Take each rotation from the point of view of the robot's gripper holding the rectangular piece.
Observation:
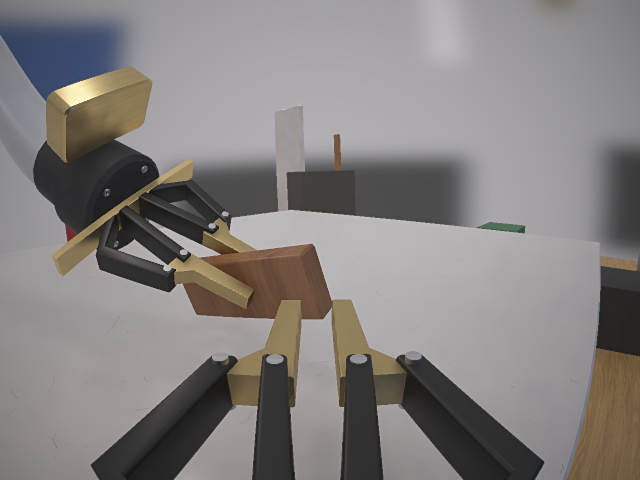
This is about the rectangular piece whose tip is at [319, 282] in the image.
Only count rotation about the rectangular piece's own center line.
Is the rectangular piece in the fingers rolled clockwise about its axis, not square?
No
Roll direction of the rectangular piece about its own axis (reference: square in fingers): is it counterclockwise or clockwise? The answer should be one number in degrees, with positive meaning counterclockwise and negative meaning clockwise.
12
